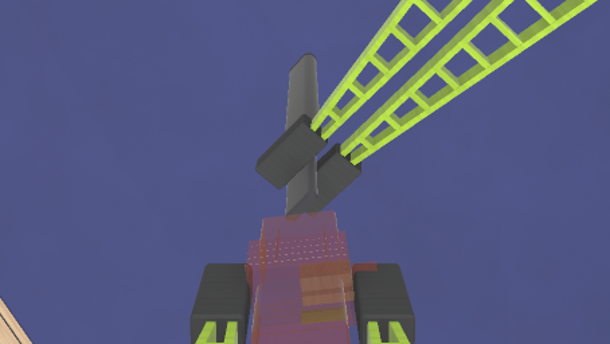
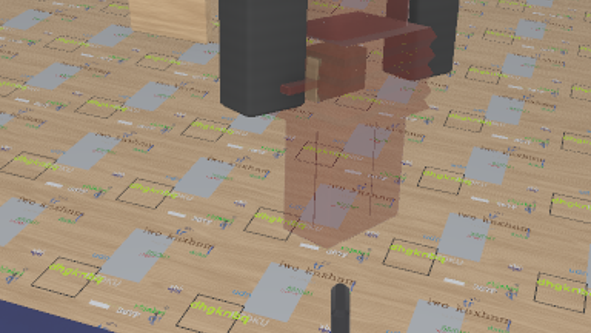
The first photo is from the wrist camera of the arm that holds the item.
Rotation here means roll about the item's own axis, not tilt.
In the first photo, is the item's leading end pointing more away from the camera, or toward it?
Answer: Away
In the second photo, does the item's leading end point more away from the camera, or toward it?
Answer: Away
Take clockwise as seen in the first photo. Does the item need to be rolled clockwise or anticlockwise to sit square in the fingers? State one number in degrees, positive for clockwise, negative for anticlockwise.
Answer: 7
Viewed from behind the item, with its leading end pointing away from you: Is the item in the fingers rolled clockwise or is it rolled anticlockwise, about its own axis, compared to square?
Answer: Anticlockwise
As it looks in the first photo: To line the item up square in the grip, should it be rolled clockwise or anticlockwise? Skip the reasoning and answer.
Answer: Clockwise
